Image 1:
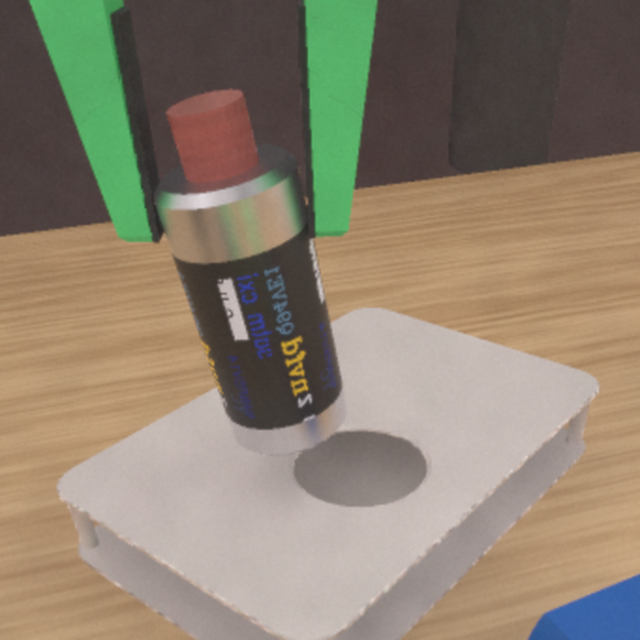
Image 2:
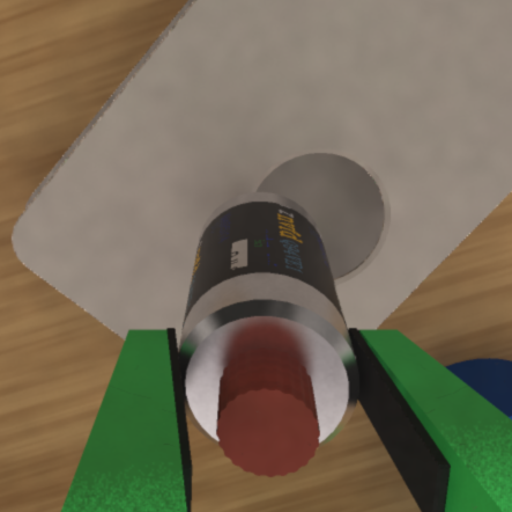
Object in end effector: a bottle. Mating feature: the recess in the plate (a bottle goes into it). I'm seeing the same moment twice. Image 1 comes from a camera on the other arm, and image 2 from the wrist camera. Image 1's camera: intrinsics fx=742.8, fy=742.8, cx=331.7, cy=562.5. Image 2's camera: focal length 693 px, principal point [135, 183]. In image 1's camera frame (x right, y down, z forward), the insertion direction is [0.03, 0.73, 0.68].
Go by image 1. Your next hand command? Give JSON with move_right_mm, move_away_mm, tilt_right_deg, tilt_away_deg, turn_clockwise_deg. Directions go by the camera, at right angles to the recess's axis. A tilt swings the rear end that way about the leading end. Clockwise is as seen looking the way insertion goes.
{"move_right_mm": 18.2, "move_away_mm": 1.9, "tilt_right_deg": 9, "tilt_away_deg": 2, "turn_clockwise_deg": 0}
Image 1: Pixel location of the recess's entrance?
[360, 463]
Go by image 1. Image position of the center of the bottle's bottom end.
[291, 424]
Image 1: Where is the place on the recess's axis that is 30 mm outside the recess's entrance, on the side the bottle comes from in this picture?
[359, 365]
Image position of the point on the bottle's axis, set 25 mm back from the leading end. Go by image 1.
[268, 338]
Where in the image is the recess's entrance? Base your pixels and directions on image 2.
[317, 220]
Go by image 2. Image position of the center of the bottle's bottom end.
[259, 247]
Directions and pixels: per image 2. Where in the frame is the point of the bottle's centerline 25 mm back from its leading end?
[261, 289]
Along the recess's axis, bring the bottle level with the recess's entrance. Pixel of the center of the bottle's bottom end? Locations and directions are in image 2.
[250, 229]
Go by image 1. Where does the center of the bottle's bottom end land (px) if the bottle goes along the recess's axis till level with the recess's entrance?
[294, 469]
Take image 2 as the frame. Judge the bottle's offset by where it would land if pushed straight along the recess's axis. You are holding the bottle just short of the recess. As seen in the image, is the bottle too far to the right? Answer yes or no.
No
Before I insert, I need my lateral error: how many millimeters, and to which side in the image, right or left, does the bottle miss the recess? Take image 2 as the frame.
18.1 mm, left
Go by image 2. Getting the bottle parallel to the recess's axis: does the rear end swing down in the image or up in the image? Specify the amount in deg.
2° up
